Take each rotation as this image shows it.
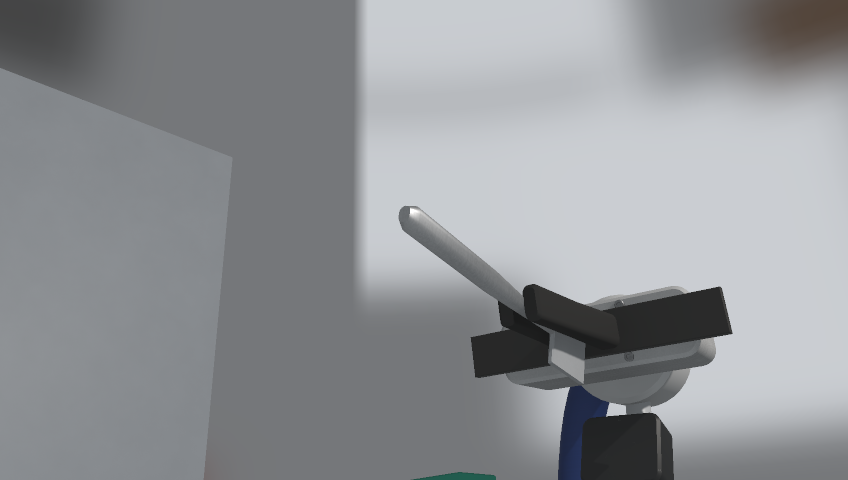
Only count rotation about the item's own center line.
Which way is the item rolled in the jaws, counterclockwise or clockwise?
clockwise
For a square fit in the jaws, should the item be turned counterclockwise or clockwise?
counterclockwise
